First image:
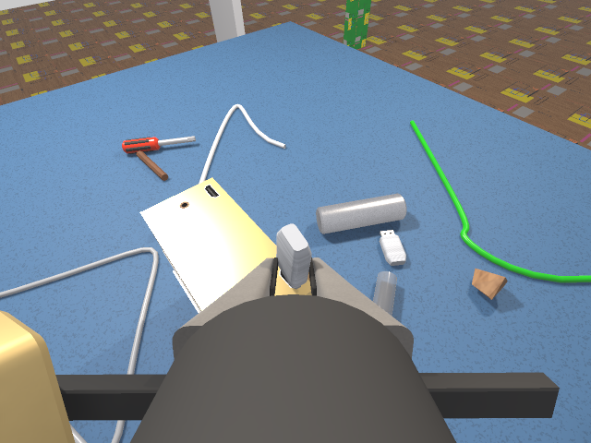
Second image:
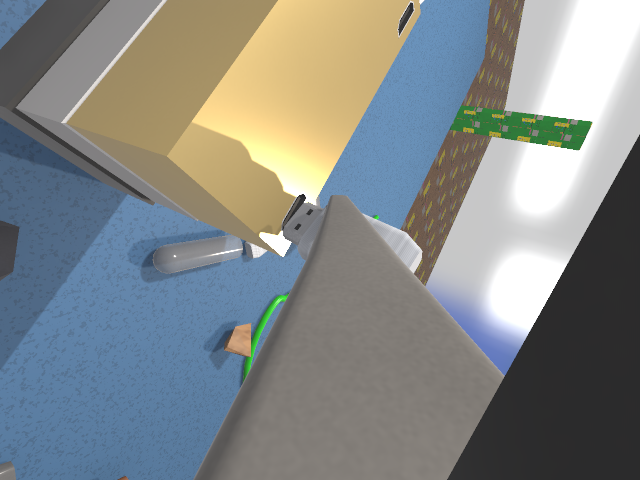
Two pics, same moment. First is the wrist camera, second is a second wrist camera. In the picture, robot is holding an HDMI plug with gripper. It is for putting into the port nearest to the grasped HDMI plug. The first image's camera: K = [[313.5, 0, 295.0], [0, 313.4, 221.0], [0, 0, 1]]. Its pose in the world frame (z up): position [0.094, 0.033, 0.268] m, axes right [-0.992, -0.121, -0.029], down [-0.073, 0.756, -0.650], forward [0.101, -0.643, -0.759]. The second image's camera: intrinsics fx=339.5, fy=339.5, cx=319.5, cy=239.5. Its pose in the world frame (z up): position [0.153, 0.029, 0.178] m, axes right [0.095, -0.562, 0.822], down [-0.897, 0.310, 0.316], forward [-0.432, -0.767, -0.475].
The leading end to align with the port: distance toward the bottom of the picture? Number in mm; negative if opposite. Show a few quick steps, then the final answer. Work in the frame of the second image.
Leading end at [295, 218], port at [293, 212]
Gap along the axis ≈ 1.9 mm
Pushed straight in, it lands at [290, 216]
Its miss has a component of 5.1 px toward the bottom of the picture
Scale that way ≈ 3.1 px/mm
Offset = 5.1 / 3.1 = 1.6 mm
=> -1.6
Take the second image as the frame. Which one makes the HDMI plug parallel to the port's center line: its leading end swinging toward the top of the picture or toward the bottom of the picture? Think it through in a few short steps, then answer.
Leading end at [295, 218]
10 mm back along its center line: [320, 230]
If it were straight, that would be at [321, 227]
The difference has a component of 3.2 px toward the bottom of the picture
At about 3.27 px/mm, that's 3.2 / 3.27 = 1.0 mm
Its rear end leans asin(1.0 / 10) = 6° that way, so its leading end points toward the top of the picture
=> Down
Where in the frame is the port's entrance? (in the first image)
[288, 278]
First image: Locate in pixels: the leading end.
[290, 278]
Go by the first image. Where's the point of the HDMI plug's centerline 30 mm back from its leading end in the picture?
[293, 248]
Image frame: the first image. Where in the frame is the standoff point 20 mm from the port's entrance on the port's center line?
[287, 258]
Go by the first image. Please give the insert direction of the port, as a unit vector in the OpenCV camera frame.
[0.03, 0.65, 0.76]
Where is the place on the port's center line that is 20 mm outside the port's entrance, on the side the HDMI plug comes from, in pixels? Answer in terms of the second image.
[346, 230]
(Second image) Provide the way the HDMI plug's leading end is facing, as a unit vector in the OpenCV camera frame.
[-0.79, -0.41, 0.46]
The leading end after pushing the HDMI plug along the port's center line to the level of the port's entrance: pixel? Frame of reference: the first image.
[290, 280]
